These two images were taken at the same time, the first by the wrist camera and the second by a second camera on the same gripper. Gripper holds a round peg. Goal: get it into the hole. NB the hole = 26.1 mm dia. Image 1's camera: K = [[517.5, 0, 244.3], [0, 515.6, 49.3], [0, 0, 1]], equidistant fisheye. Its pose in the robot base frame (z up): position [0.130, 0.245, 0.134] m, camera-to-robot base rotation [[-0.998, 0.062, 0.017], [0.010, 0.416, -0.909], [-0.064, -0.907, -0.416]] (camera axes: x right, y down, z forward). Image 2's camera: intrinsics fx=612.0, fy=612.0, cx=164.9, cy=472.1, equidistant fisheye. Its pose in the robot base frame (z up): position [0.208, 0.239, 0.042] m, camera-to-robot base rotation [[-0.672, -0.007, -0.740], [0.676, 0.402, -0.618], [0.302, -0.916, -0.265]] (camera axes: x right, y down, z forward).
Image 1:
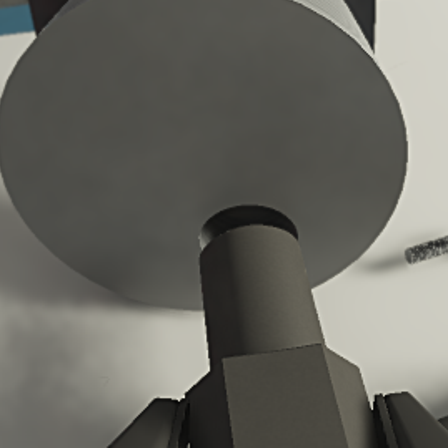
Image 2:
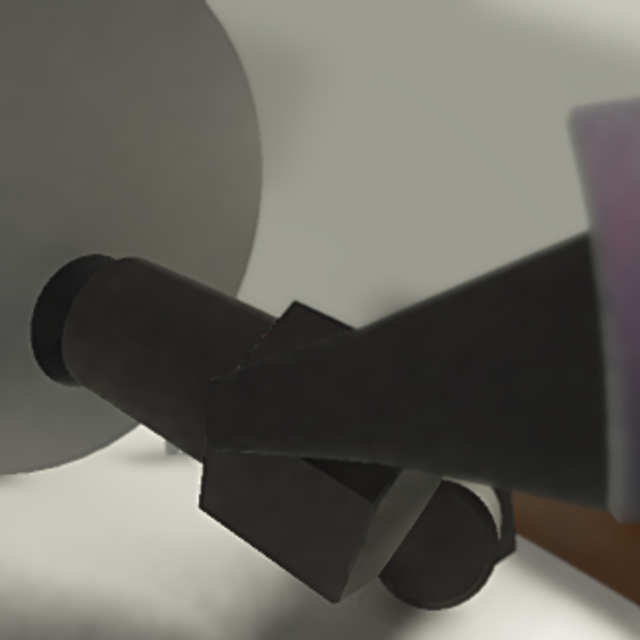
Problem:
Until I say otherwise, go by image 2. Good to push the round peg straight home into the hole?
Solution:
No. Tilt the round peg's rear end 6° toward the top of the picture and 7° toward the viewer, pivoting on its leading end. Shift the round peg 1.7 mm toward the bottom of the picture. Then slide it straight in.
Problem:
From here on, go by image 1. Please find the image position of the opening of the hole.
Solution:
(248, 240)
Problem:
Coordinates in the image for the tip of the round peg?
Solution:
(248, 251)
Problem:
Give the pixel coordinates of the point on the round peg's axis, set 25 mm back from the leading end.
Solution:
(264, 336)
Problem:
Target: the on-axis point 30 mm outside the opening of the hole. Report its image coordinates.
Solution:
(250, 333)
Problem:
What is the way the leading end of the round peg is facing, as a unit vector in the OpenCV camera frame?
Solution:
[-0.13, -0.50, 0.85]
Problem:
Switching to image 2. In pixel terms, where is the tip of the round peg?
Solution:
(111, 320)
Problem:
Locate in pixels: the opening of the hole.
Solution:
(89, 322)
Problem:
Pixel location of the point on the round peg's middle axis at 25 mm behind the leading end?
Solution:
(215, 376)
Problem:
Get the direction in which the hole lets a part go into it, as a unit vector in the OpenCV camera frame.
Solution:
[-0.68, -0.40, 0.62]
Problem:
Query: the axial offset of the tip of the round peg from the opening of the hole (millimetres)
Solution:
5.8 mm
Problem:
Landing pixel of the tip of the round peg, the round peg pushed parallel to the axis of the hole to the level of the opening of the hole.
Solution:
(92, 313)
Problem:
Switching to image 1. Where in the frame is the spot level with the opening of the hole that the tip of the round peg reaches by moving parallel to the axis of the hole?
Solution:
(248, 236)
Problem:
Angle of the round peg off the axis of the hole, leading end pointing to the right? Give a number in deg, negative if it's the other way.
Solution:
-7
